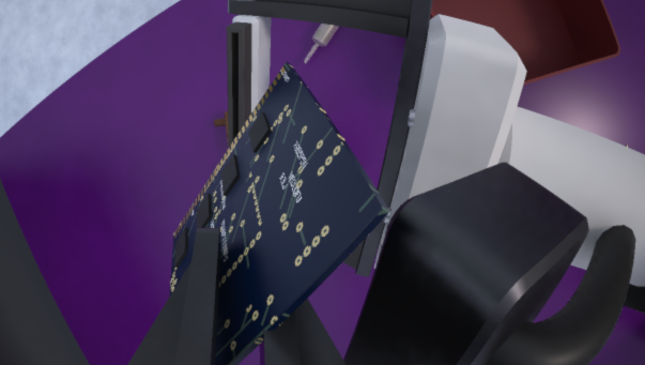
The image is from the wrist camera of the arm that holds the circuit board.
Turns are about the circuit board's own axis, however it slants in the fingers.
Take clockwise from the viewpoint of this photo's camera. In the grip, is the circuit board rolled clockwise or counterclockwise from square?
Clockwise
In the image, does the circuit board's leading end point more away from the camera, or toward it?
Away
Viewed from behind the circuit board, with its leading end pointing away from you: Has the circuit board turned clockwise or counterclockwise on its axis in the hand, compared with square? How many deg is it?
Clockwise, 31°
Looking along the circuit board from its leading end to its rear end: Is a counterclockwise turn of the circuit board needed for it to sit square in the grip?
No
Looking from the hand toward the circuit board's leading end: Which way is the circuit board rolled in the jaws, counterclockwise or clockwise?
Clockwise
